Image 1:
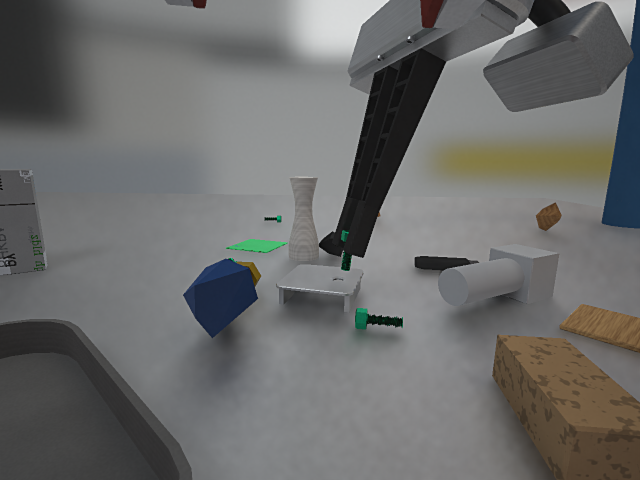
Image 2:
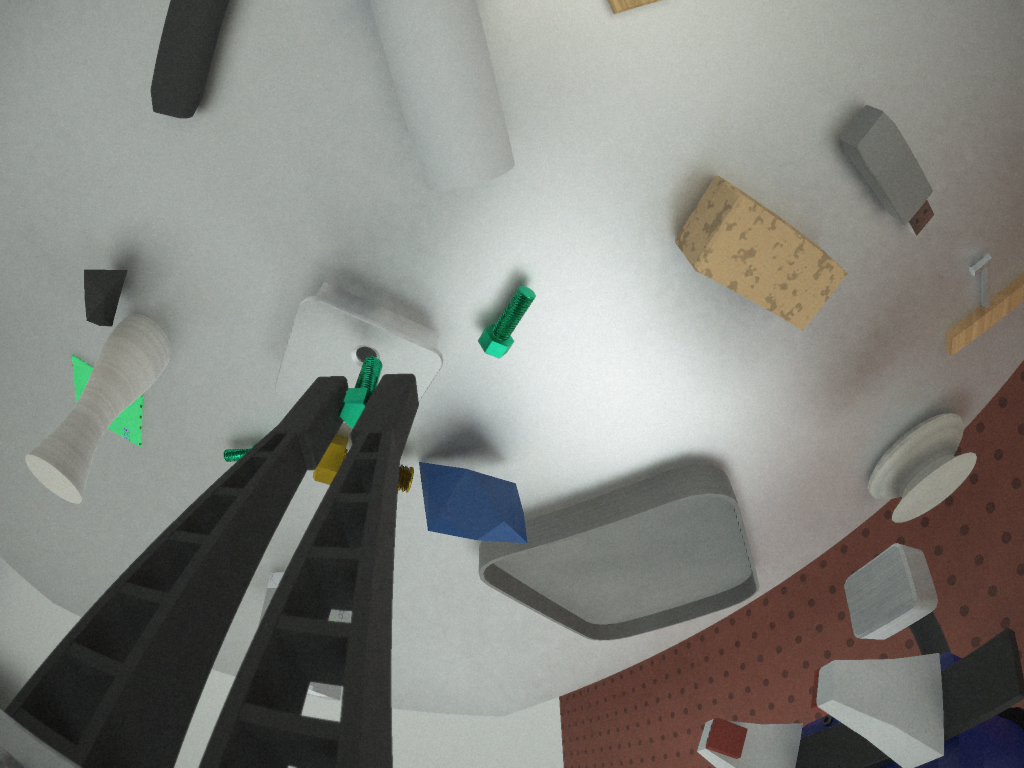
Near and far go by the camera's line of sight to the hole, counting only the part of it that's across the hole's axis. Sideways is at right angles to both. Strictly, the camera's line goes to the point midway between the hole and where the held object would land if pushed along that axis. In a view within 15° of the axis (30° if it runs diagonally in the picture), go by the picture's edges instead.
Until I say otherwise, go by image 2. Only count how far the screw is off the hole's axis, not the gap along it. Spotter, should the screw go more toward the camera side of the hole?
No
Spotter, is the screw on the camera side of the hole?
Yes
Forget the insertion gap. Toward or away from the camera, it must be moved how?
Away from the camera
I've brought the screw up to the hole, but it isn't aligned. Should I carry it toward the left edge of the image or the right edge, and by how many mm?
The left edge, 2.9 mm
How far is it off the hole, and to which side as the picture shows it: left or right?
2.9 mm to the right
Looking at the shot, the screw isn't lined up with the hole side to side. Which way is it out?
Right
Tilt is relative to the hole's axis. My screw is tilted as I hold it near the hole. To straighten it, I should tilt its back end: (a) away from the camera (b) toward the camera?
a
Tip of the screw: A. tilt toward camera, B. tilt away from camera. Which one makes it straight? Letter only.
A
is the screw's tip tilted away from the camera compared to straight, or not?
yes
